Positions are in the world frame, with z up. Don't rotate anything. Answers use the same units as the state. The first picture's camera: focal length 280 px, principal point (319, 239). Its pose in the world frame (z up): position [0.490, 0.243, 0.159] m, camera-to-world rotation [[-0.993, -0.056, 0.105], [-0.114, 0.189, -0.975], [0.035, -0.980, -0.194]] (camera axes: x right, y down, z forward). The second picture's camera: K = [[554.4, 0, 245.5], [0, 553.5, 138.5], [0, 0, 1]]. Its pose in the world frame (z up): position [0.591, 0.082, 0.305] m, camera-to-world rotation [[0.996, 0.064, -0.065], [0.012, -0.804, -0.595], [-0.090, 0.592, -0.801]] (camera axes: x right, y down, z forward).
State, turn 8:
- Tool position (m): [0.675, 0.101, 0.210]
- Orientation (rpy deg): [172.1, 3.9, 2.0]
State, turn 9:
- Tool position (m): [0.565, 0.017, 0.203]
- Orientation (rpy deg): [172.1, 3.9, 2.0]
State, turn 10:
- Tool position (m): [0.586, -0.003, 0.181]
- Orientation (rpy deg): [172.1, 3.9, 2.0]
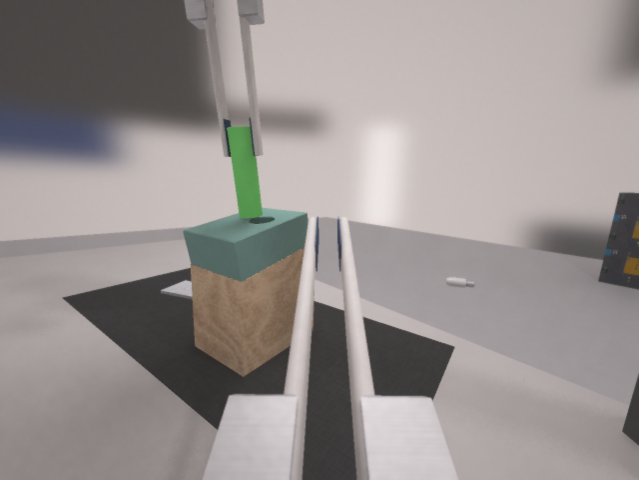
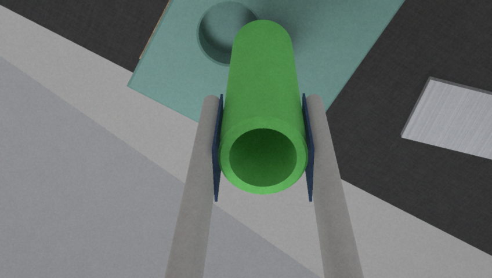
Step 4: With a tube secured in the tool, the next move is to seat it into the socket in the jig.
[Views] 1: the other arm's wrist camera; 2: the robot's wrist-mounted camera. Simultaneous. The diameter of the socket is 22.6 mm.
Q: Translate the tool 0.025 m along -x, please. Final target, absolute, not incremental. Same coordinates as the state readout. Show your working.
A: Now at [0.586, -0.003, 0.181]
Move by [-0.025, 0.000, 0.000]
x: 0.586 - 0.025 = 0.561
y: -0.003 + 0.000 = -0.003
z: 0.181 + 0.000 = 0.181
Answer: [0.561, -0.003, 0.181]
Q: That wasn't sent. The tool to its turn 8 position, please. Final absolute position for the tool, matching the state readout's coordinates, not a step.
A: [0.675, 0.101, 0.210]
